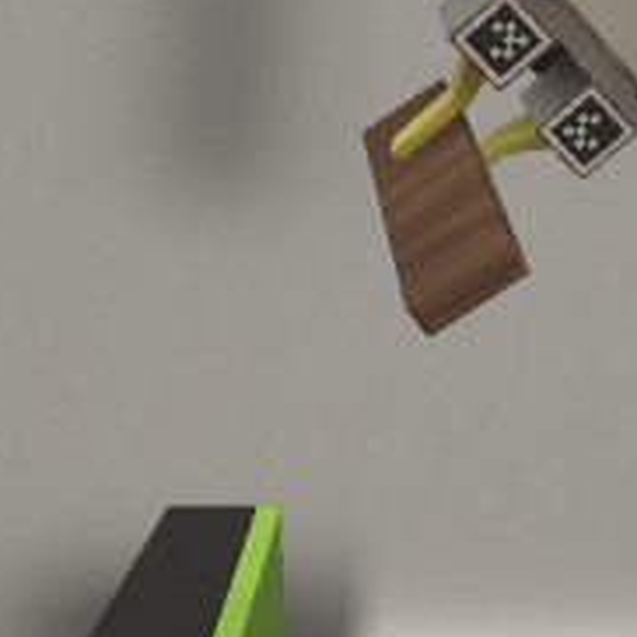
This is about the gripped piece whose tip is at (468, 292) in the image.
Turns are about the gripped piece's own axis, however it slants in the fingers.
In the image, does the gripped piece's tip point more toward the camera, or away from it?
toward
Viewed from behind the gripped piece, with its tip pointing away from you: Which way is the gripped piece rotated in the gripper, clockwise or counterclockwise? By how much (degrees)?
counterclockwise, 8°
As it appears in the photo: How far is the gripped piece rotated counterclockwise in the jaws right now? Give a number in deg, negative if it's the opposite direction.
-8
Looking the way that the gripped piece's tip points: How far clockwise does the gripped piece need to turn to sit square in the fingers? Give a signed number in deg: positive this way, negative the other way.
+8
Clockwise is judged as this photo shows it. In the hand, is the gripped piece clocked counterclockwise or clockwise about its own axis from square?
clockwise
